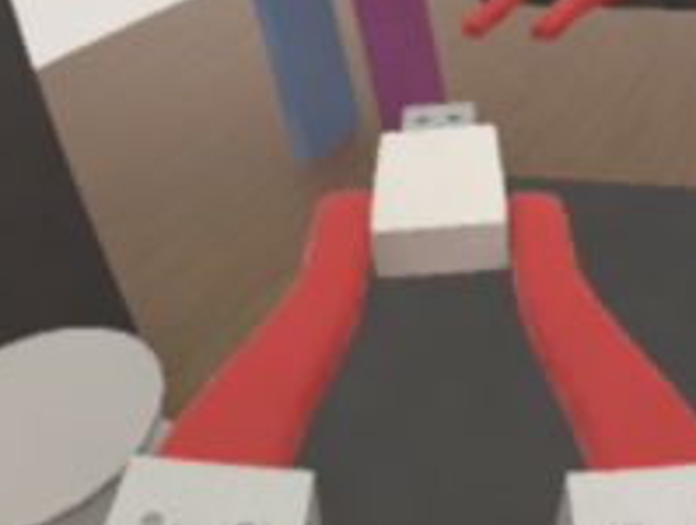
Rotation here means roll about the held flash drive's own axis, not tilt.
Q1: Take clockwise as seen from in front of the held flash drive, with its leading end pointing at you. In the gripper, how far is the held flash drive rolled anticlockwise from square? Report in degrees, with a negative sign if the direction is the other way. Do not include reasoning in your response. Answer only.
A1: -6
